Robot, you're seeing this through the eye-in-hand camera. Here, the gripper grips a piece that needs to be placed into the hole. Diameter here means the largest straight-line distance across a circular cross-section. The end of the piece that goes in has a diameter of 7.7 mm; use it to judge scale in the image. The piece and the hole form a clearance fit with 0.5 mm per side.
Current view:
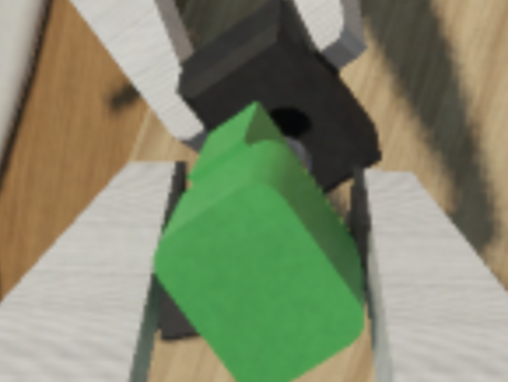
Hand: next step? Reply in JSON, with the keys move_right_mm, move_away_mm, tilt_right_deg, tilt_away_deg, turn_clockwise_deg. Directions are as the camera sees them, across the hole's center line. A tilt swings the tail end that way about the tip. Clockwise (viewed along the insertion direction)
{"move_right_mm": 0.3, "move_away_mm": 3.3, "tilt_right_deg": 3, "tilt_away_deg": 11, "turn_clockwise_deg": 0}
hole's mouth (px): (286, 132)
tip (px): (283, 164)
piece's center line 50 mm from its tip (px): (259, 286)
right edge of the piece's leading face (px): (311, 164)
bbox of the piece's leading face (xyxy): [256, 137, 311, 190]
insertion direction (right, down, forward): [0.03, -0.45, 0.89]
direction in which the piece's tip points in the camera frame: [0.08, -0.26, 0.96]
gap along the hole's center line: 18.4 mm
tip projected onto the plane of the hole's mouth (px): (284, 113)
